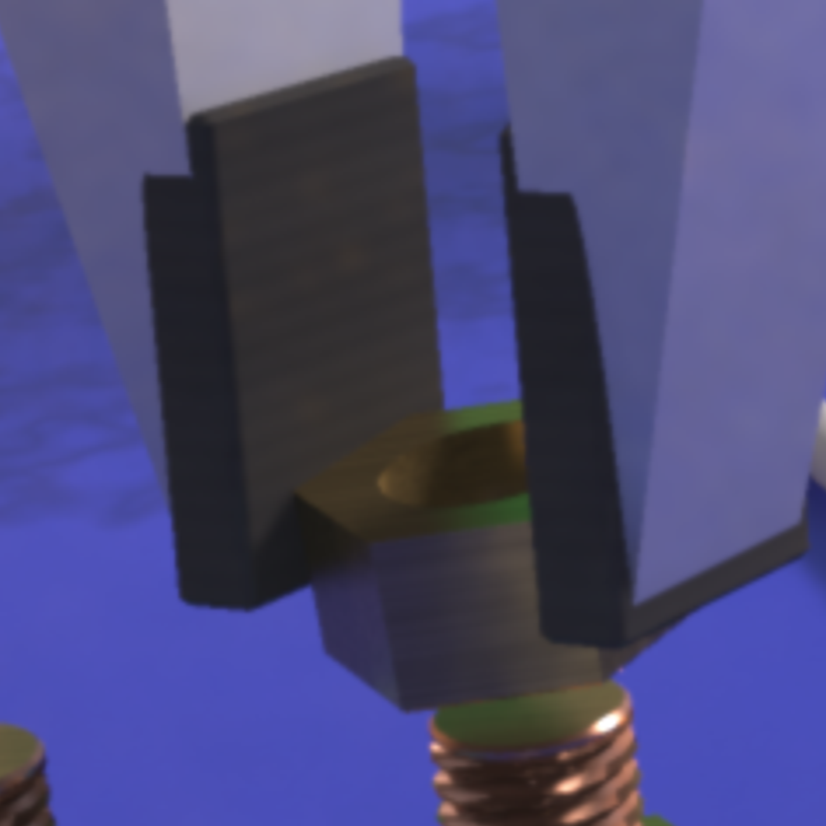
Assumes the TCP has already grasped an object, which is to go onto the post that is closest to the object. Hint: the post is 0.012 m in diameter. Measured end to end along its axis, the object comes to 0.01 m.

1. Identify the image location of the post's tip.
(529, 707)
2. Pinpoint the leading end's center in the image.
(519, 629)
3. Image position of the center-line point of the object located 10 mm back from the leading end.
(489, 466)
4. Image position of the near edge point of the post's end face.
(533, 745)
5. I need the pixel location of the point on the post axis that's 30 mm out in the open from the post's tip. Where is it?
(471, 200)
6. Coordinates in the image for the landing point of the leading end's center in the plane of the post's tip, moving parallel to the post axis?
(528, 707)
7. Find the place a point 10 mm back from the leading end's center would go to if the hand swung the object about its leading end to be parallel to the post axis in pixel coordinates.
(500, 461)
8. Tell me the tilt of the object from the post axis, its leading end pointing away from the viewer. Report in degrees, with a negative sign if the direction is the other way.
2
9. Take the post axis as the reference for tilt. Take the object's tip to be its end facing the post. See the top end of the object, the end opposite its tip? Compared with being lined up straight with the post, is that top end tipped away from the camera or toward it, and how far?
Toward the camera, 2 degrees.
